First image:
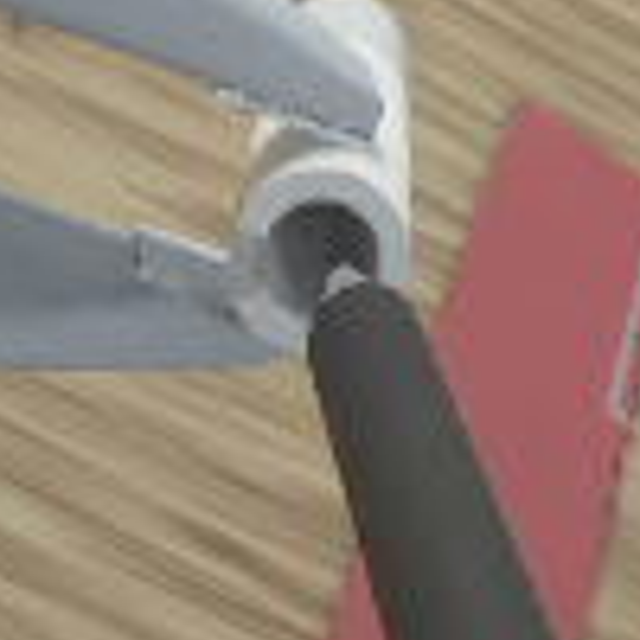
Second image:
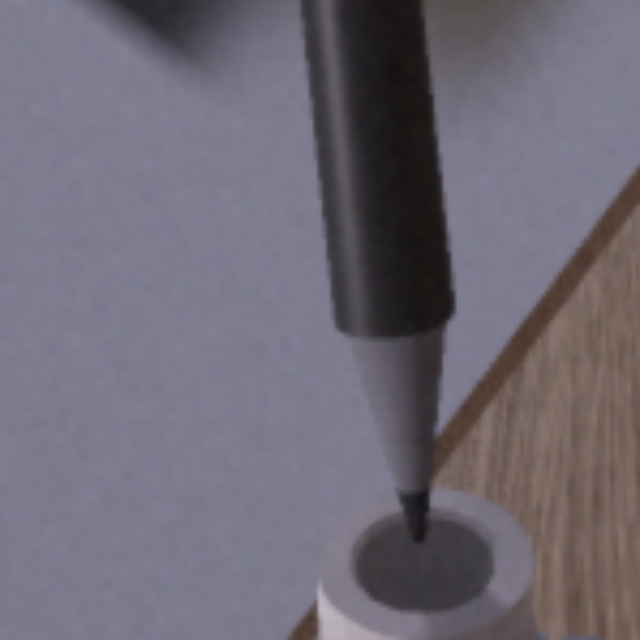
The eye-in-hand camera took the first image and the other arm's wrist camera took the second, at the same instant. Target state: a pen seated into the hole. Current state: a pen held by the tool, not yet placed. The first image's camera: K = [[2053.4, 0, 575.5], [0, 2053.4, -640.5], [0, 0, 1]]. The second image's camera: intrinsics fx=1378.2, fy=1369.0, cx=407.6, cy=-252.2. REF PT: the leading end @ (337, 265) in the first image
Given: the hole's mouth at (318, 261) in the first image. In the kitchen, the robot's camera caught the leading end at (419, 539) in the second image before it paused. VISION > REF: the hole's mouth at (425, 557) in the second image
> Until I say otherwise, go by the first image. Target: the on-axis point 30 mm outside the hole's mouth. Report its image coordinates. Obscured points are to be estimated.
(301, 421)
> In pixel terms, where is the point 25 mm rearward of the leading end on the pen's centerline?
(380, 388)
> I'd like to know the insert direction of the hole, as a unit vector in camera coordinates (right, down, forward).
[-0.09, 0.06, 0.99]
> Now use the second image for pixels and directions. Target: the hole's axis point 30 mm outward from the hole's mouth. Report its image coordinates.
(408, 153)
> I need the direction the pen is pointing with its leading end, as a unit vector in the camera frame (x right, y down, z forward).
[0.11, 0.99, -0.03]
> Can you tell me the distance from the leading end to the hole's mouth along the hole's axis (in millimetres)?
0.2
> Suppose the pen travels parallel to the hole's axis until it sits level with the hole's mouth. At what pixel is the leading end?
(419, 542)
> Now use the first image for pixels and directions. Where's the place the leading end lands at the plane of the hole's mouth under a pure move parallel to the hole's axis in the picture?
(337, 264)
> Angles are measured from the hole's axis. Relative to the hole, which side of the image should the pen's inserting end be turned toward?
Right
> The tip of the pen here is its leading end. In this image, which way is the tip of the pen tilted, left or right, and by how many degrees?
Left, 9 degrees
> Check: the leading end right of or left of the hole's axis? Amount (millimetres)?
1.6 mm right
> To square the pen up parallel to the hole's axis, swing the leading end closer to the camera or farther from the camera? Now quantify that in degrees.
1° closer
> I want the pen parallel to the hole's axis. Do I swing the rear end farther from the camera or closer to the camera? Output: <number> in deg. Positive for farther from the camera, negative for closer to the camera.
1
